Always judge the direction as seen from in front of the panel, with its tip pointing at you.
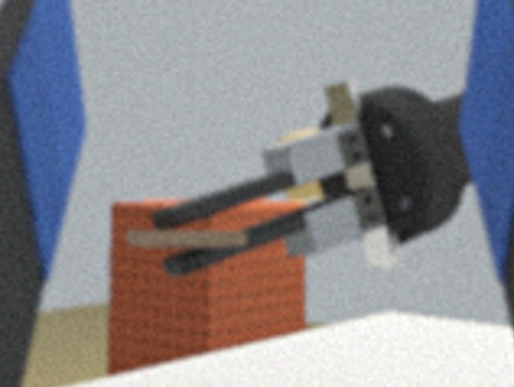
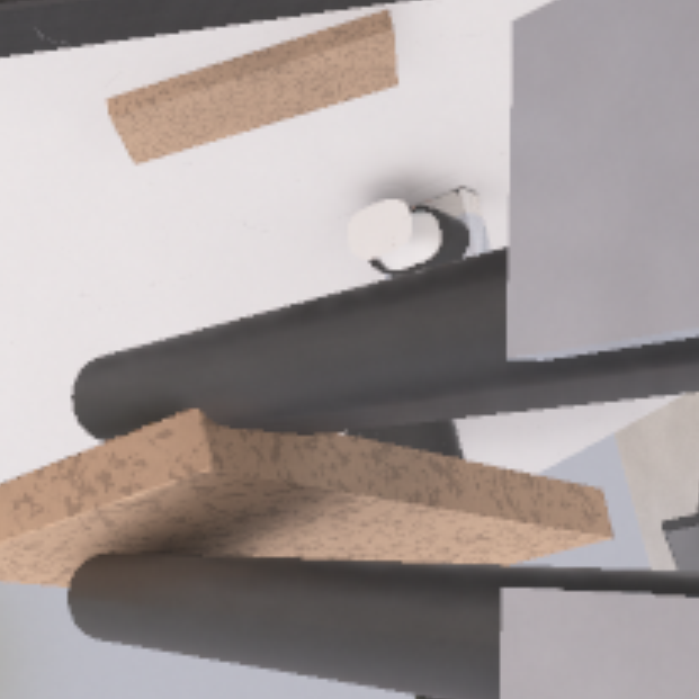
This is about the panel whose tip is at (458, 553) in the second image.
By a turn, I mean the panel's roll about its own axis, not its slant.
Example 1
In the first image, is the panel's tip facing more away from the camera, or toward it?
Toward
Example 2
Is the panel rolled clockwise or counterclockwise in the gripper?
Clockwise
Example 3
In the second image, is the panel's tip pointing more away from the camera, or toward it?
Away
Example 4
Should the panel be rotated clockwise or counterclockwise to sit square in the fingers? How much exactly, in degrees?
15.5° counterclockwise
